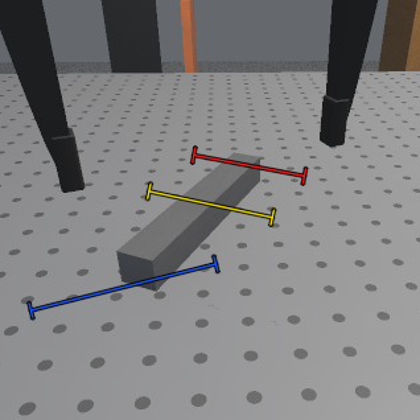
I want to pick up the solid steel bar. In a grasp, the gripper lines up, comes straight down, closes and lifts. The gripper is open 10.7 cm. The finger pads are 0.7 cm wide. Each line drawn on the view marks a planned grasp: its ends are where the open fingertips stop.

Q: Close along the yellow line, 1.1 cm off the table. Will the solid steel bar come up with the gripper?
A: Yes
